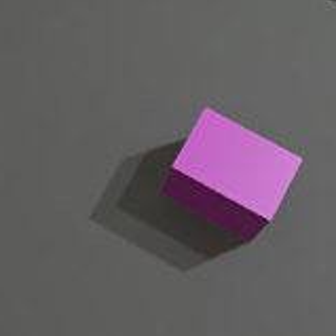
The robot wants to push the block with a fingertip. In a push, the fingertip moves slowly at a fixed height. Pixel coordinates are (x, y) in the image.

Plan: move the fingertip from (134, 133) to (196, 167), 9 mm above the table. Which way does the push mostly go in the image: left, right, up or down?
right

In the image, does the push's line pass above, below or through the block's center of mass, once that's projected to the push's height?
Through it

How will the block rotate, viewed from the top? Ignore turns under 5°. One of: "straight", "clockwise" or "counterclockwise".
straight
